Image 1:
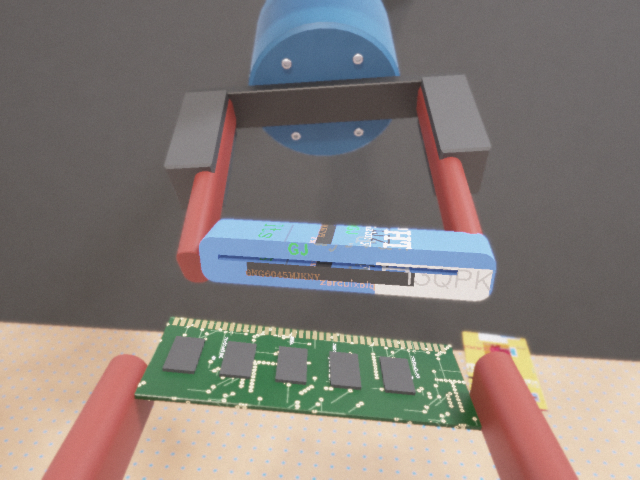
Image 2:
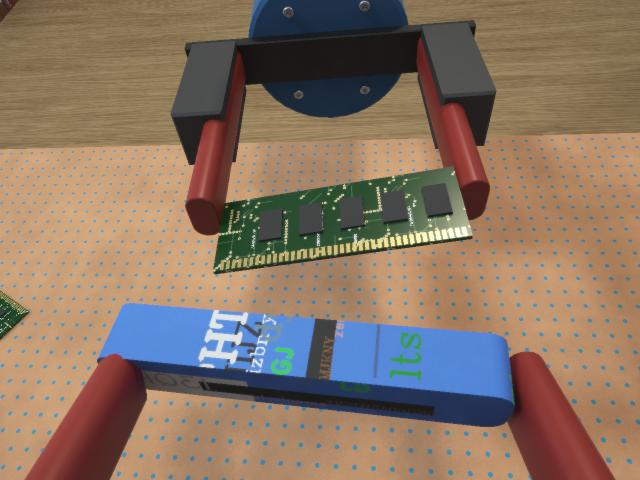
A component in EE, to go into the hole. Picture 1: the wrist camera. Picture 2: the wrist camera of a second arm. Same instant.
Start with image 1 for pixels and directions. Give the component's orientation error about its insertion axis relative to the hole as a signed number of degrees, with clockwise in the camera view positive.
8°

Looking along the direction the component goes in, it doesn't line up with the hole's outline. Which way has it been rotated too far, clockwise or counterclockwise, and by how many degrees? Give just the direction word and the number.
clockwise 8

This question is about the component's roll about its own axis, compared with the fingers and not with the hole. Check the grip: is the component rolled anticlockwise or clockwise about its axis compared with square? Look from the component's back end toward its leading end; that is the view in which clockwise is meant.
clockwise

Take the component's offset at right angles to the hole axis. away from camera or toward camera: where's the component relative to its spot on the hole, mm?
away from camera, 6.6 mm

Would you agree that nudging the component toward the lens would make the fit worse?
No

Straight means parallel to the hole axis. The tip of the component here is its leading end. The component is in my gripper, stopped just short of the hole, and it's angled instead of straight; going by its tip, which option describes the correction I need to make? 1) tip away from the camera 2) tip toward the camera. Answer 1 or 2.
2

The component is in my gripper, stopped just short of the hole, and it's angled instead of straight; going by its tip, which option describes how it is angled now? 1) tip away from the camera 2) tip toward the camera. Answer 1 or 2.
1

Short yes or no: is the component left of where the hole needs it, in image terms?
Yes

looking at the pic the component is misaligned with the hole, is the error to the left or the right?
to the left

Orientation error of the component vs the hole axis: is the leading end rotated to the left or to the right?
left

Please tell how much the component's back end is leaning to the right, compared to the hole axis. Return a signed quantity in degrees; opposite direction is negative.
9
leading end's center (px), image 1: (312, 333)
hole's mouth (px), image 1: (333, 264)
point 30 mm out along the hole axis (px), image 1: (321, 313)
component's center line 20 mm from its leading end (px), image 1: (312, 379)
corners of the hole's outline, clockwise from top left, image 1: (221, 254), (453, 269), (452, 275), (222, 260)
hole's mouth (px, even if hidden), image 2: (314, 333)
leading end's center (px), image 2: (338, 256)
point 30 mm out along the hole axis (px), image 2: (329, 247)
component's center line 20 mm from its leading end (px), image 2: (336, 210)
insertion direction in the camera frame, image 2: [-0.14, 0.76, -0.63]
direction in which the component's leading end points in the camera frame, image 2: [0.01, 0.76, -0.65]
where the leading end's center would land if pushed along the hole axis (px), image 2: (324, 345)
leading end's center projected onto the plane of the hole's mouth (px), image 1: (327, 280)

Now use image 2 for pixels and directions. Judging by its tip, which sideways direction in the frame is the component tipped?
Right

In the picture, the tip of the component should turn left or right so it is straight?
left

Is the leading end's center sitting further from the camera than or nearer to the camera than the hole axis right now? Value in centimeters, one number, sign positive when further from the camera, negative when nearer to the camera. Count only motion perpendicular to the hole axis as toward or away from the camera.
0.58

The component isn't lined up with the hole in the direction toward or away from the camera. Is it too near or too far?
Too far

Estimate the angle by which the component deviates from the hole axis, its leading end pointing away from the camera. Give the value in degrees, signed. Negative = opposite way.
-1
